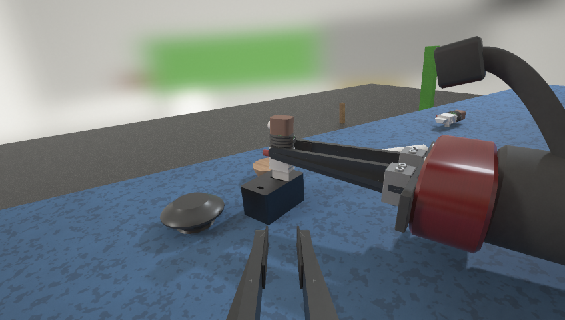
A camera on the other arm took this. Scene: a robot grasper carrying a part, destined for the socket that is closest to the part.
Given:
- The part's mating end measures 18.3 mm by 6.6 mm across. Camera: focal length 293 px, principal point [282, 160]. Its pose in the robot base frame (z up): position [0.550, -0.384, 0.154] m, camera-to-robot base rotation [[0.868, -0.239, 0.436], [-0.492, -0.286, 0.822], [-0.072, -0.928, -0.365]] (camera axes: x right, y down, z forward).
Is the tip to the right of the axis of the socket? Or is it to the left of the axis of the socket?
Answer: right
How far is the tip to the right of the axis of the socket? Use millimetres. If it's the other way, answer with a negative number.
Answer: +3.7
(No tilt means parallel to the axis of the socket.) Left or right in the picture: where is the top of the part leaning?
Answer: Right
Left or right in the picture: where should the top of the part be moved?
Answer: Left
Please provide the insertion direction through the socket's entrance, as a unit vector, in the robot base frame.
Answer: [0.00, 0.00, -1.00]
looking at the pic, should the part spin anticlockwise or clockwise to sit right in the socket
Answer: clockwise
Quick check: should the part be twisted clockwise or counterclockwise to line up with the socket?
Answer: clockwise
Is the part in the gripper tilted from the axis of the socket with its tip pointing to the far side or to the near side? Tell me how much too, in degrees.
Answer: 0 deg
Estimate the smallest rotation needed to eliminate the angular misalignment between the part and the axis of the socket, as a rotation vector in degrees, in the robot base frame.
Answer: [-2, -4, 0]
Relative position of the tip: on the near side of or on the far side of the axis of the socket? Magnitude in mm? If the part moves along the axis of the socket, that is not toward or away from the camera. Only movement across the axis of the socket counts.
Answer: Can't tell exactly from this view: probably between 7.0 mm to the near side and 4.0 mm to the far side. I'd look again from closer, or from another side.
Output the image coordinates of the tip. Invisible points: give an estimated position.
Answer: [281, 178]
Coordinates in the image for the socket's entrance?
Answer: [278, 177]
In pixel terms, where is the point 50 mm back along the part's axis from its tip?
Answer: [281, 129]
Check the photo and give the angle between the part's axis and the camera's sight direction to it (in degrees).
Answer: 65 deg
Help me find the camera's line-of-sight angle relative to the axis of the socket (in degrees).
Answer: 65 deg
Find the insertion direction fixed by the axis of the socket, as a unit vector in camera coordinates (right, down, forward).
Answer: [0.07, 0.93, 0.37]
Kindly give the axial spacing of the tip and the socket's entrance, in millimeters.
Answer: 0.5 mm
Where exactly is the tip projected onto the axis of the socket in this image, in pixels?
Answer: [278, 177]
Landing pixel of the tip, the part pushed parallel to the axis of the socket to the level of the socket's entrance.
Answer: [281, 178]
